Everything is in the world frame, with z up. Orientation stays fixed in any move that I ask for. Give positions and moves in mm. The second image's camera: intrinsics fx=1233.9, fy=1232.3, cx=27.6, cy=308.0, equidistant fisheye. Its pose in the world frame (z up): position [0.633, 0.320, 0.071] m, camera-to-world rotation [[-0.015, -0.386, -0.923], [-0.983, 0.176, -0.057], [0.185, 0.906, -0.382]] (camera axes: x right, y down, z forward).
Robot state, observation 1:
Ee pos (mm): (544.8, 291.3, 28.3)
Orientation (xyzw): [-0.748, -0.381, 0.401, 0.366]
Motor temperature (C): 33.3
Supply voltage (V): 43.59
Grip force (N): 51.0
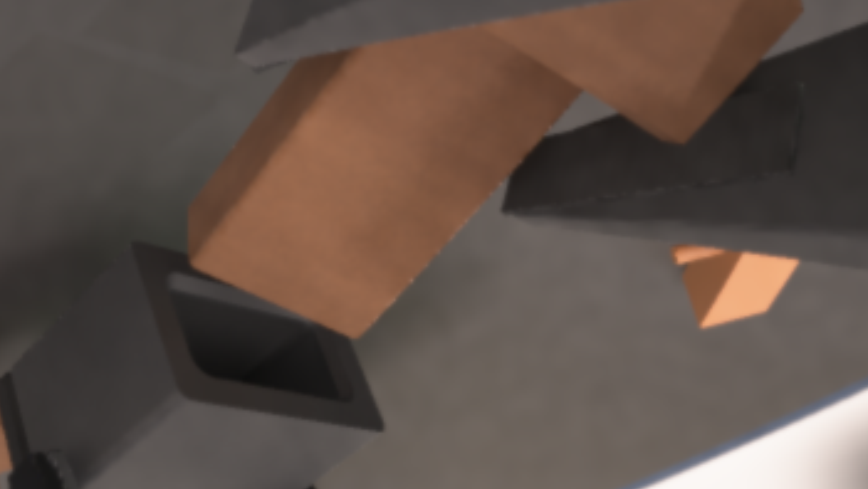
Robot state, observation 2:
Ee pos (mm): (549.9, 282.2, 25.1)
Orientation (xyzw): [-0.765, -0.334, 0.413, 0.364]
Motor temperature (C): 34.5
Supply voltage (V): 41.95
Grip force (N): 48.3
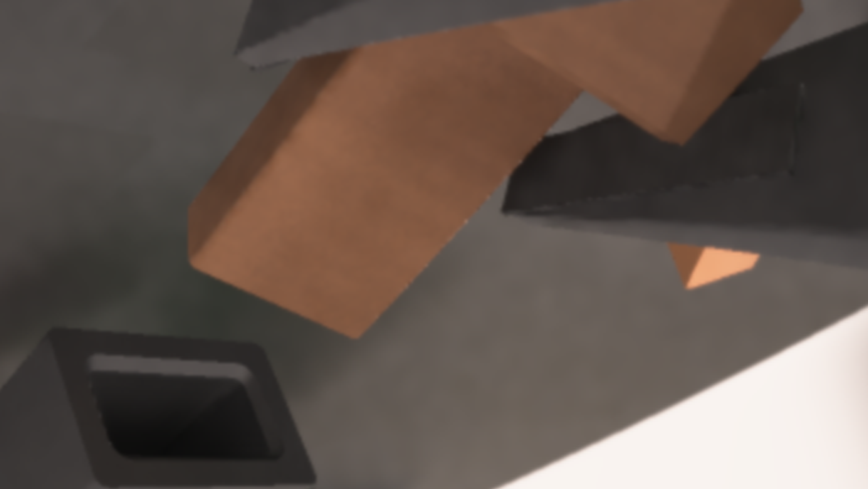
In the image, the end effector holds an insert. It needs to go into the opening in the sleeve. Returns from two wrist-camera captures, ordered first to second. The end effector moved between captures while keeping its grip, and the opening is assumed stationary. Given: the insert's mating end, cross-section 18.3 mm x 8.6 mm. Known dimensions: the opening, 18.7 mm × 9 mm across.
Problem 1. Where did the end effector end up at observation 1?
(544.8, 291.3, 28.3)
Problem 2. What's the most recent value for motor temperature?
34.5 C
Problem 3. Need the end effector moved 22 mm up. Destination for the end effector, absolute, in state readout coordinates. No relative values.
(549.9, 282.2, 47.1)
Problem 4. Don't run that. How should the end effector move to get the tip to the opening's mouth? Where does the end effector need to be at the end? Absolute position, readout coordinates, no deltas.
(542.9, 291.7, 34.1)
